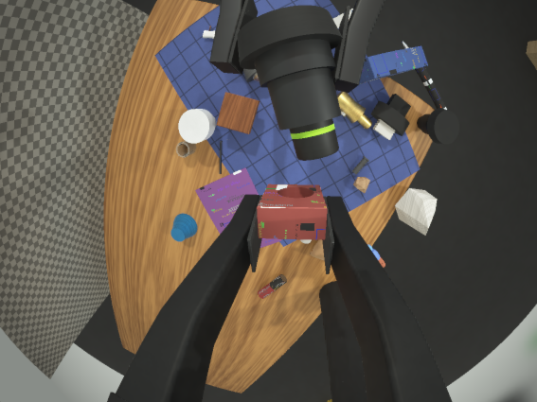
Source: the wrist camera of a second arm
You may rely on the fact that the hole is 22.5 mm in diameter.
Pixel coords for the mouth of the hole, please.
[295, 192]
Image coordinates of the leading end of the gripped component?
[318, 153]
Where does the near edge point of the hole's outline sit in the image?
[294, 197]
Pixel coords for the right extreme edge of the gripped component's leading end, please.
[338, 149]
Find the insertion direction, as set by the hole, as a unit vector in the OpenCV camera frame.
[-0.01, 0.96, 0.28]
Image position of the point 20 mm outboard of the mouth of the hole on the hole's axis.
[296, 159]
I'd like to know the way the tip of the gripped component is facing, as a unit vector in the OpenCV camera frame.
[0.26, 0.91, 0.33]
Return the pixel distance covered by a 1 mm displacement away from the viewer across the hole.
0.5
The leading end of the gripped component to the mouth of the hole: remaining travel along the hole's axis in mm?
26.4 mm
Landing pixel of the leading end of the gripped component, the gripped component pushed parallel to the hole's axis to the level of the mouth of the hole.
[316, 202]
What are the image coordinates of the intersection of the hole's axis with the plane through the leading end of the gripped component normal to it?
[296, 149]
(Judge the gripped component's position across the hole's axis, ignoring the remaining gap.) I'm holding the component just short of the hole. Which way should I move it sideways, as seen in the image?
Left.
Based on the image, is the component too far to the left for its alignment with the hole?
No
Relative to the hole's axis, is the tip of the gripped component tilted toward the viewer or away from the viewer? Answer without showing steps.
Away
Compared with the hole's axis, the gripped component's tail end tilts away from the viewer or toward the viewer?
Toward
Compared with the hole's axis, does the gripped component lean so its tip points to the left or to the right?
Right
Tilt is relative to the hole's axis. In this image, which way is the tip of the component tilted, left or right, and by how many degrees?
Right, 15 degrees
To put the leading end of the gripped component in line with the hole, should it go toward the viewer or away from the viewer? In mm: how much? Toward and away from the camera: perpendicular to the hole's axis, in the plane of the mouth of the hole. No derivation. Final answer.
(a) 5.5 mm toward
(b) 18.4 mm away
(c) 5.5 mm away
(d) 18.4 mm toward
b
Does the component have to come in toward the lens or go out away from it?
out
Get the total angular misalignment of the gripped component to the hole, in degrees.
16°
